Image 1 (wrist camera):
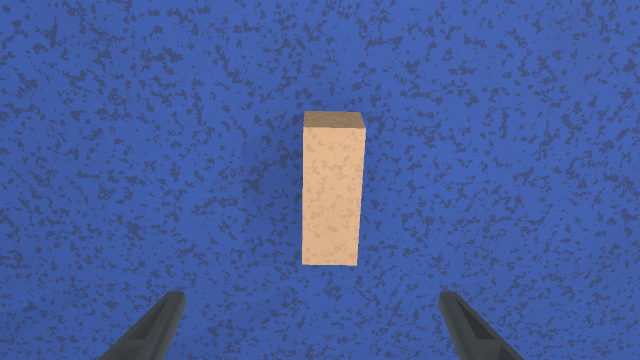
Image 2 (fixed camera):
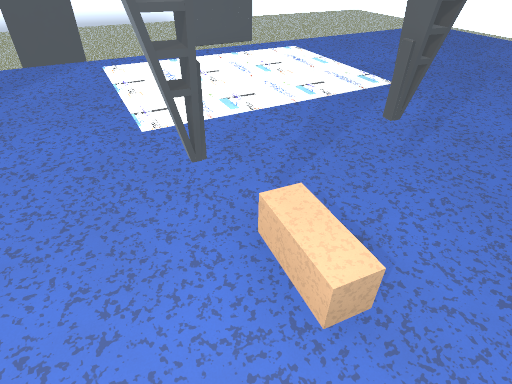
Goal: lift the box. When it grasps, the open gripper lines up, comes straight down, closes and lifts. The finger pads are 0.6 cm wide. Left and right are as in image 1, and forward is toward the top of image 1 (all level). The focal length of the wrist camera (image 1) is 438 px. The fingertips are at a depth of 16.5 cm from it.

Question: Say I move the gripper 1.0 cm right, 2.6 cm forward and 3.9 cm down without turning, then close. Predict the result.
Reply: It's held firmly, and lifts cleanly.

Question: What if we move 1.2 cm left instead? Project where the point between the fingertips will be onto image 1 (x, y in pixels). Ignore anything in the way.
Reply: (280, 298)

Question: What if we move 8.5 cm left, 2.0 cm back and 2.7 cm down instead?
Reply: (124, 298)
